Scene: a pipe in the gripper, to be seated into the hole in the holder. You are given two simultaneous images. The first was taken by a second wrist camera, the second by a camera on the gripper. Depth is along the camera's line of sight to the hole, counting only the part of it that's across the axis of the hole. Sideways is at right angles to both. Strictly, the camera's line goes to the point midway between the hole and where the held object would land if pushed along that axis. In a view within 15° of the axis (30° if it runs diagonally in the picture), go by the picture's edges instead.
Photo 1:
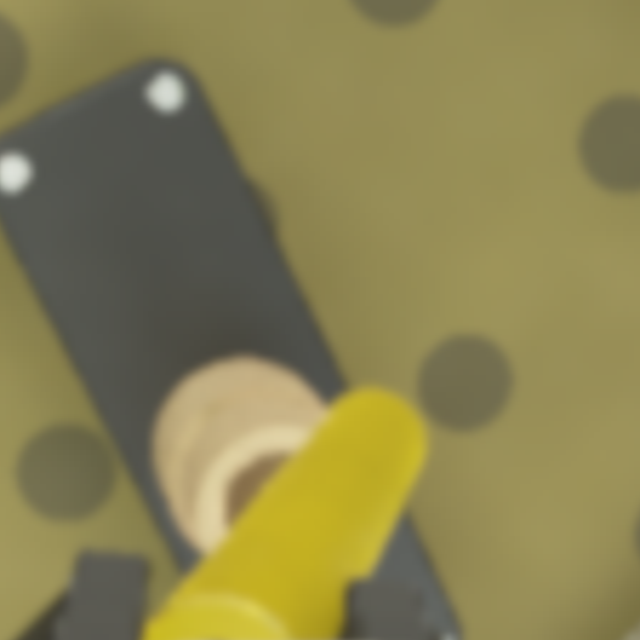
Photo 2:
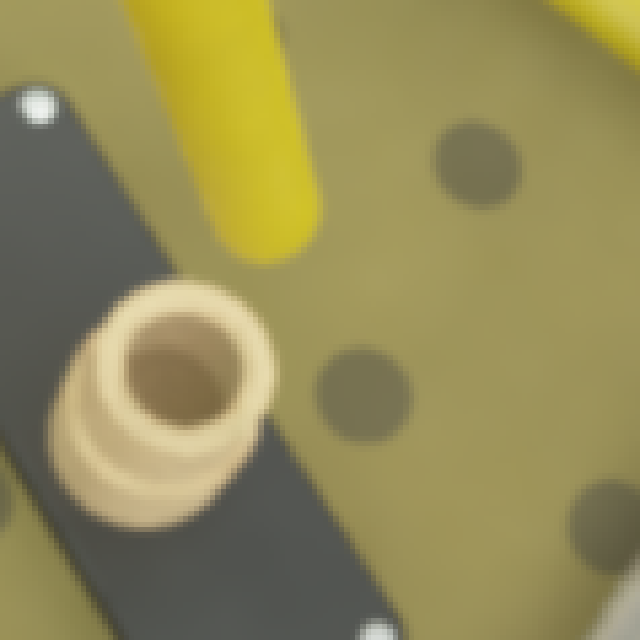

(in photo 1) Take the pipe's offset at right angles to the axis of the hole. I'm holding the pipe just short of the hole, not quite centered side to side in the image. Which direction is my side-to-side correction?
Leftward.
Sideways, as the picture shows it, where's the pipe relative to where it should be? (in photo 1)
Too far right
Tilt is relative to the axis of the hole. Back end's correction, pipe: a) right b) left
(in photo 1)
a
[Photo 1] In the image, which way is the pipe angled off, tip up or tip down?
Tip down
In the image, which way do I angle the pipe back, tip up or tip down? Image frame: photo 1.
Tip up
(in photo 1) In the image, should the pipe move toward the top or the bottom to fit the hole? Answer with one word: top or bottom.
bottom
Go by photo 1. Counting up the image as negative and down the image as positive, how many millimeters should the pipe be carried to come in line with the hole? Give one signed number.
+14 mm
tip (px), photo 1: [372, 442]
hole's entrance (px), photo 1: [282, 511]
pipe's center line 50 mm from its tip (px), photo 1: [314, 532]
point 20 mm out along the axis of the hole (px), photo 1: [308, 551]
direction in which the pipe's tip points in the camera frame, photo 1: [0.20, -0.25, 0.95]
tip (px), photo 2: [266, 211]
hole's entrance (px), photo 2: [185, 366]
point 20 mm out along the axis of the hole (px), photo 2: [214, 320]
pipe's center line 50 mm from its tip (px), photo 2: [205, 28]
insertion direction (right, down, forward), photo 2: [-0.12, 0.51, 0.85]
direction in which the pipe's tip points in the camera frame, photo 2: [0.21, 0.51, 0.83]
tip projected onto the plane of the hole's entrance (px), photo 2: [234, 264]
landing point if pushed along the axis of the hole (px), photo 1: [342, 409]
